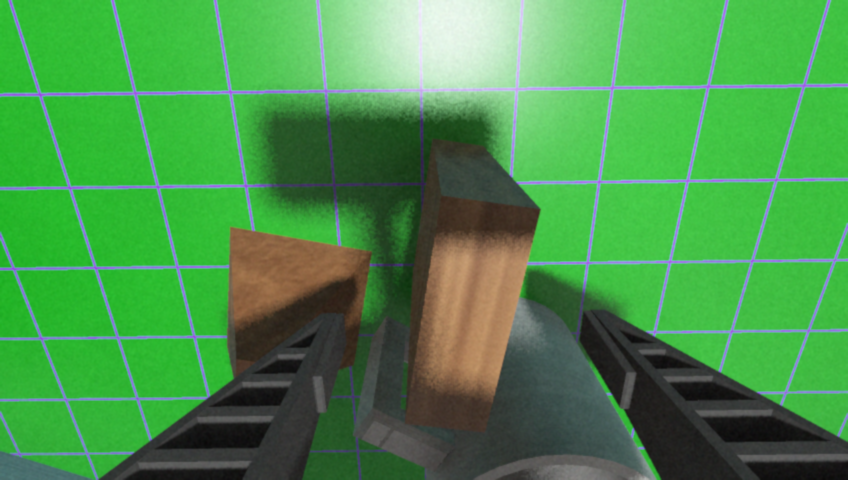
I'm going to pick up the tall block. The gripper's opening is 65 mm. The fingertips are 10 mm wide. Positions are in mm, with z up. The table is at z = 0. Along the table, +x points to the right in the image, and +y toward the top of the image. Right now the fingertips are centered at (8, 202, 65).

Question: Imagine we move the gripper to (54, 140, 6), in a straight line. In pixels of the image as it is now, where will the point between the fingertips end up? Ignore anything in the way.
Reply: (547, 372)

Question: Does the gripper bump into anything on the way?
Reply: Yes
